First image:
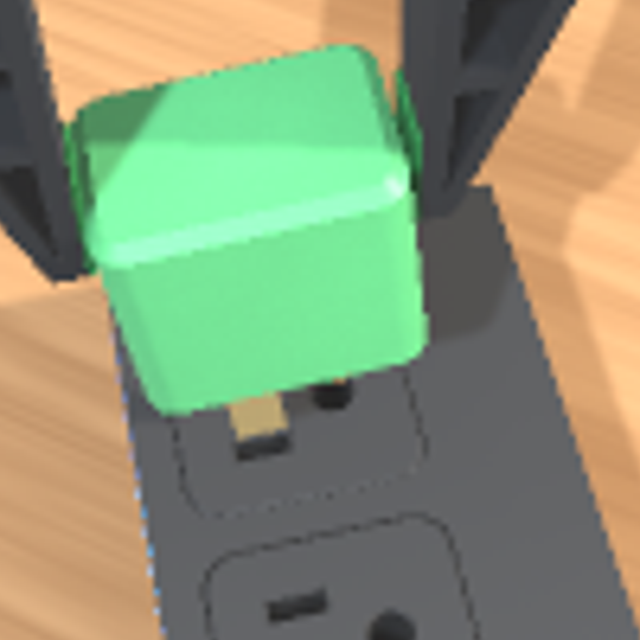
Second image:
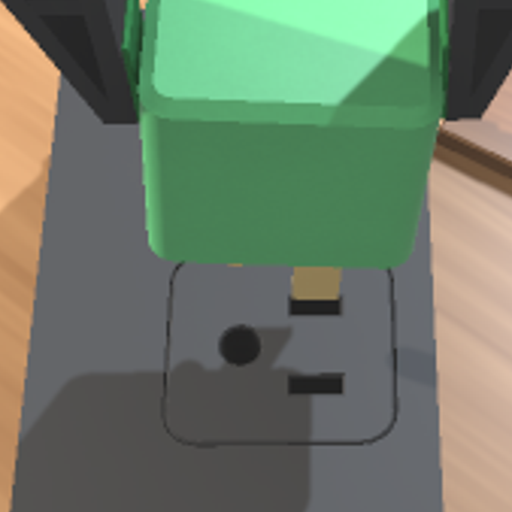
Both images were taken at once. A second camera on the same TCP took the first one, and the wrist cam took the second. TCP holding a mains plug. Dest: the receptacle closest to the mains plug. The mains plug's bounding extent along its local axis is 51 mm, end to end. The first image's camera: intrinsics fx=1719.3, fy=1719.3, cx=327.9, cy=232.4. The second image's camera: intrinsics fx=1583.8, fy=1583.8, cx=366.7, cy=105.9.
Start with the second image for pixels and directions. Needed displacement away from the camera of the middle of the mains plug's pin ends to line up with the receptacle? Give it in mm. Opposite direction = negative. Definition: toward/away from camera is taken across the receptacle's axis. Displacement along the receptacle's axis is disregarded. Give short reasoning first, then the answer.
The second image: tip at (278, 254), receptacle at (281, 344)
The first image: tip at (291, 378), receptacle at (289, 399)
Let g be the gap along the axis, d the offset away from the second image's camera, and s the offset to the right in the second image
s ≈ 0.3 mm
In the second image it looks 12.5 mm out along the axis: 0.44 g + 0.9 d = 12.5
In the first image it looks 2.6 mm out along the axis: 0.49 g - 0.86 d - 0.13 s = 2.6
Solving: g = 16.0 mm, d = 6.1 mm
=> -6.1
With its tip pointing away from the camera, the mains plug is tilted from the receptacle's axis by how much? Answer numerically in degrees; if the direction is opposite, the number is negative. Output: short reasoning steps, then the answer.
If it were straight, the mains plug would be seen about 30° from end-on
It's seen about 29° from end-on
Its top leans 30 - 29 = 1° closer to the camera, so its tip points farther from the camera
=> 1
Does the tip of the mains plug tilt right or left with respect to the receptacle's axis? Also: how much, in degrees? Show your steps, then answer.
Tip at (278, 254)
50 mm back along its center line: (293, 39)
If it were straight, that would be at (267, 38)
The difference has a component of 26.0 px right
At about 8.75 px/mm, that's 26.0 / 8.75 = 3.0 mm
Its top leans asin(3.0 / 50) = 3° that way, so its tip points left
=> 3° left
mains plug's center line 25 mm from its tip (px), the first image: (266, 275)
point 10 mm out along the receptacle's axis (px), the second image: (279, 313)
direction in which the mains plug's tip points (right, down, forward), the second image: [-0.08, 0.57, 0.82]
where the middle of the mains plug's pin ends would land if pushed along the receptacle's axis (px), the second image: (281, 308)
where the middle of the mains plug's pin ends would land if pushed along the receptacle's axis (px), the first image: (298, 436)
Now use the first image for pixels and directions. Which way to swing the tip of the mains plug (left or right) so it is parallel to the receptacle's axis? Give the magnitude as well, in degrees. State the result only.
3° left
